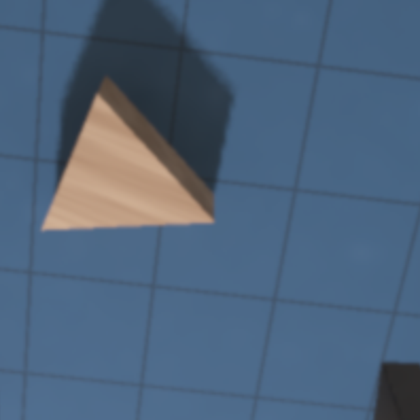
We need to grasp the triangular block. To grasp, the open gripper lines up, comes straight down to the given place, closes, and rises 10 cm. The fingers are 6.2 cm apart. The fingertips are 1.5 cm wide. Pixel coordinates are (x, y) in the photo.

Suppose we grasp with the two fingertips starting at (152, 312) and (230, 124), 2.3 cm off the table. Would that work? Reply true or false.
false
